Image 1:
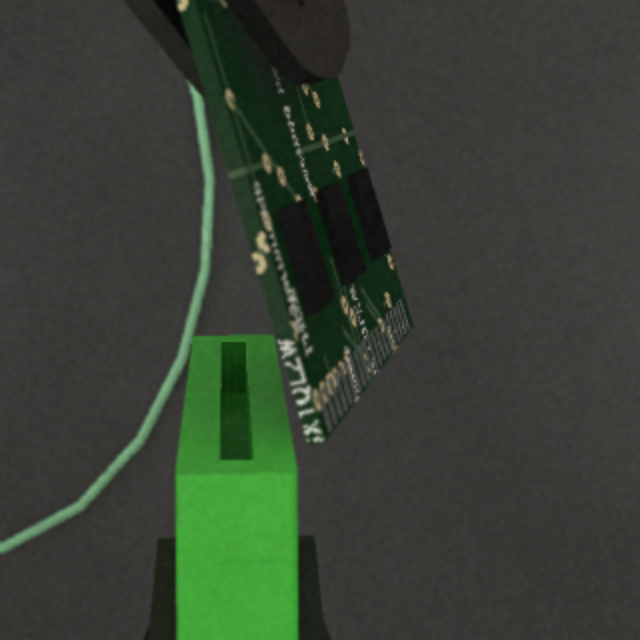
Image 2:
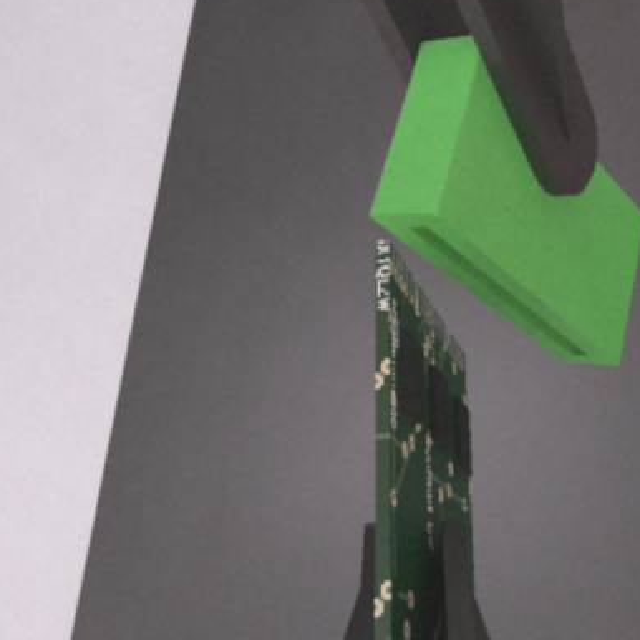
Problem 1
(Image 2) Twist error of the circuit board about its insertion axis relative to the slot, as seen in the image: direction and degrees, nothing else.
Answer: clockwise 19°
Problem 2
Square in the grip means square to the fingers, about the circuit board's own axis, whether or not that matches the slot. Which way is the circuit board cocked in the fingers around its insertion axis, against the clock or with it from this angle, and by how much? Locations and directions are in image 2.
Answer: Against the clock, 15°
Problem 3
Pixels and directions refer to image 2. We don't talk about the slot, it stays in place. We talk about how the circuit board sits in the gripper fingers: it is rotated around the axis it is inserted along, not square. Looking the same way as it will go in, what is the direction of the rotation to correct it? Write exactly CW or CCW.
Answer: CW
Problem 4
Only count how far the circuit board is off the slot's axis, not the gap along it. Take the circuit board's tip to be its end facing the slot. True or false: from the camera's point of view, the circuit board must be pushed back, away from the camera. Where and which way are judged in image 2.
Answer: False
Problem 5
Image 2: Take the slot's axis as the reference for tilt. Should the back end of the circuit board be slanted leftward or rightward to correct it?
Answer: It should be slanted leftward.
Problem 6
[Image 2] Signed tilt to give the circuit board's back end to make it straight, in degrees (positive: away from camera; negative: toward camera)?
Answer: +6°
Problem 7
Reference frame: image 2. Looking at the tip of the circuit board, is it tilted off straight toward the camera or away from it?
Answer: Away
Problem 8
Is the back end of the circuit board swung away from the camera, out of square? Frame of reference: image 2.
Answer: No
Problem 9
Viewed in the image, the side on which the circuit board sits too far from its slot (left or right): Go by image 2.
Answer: Left
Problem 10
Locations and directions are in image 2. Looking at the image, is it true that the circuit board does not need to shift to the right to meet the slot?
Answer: No
